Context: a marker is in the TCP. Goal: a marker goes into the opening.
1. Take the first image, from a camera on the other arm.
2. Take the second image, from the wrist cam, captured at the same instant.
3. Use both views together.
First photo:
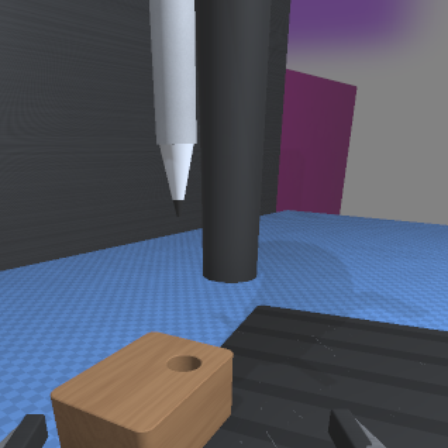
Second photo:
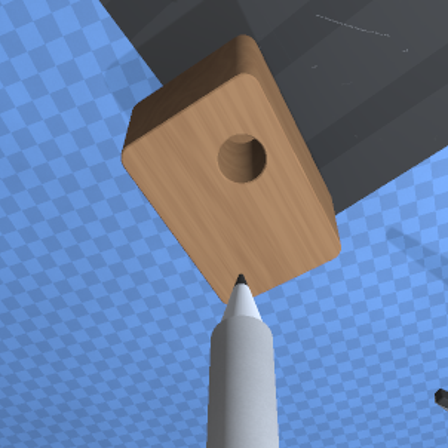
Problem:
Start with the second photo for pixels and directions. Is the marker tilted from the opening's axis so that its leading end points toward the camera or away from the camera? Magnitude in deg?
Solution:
0°
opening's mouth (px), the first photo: (183, 362)
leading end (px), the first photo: (178, 216)
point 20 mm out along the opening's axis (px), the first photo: (182, 332)
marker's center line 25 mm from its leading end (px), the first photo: (177, 163)
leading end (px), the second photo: (241, 276)
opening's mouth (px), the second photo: (241, 160)
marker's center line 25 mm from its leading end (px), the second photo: (241, 323)
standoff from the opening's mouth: 85 mm
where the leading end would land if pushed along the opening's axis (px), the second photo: (239, 160)
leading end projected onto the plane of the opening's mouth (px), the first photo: (183, 362)
